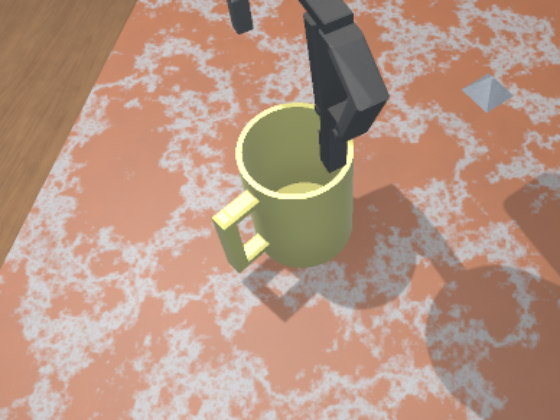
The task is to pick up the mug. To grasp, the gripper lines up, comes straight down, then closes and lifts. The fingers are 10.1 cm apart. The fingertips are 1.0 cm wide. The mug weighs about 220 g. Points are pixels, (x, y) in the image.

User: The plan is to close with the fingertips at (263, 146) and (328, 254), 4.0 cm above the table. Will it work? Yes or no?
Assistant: Yes
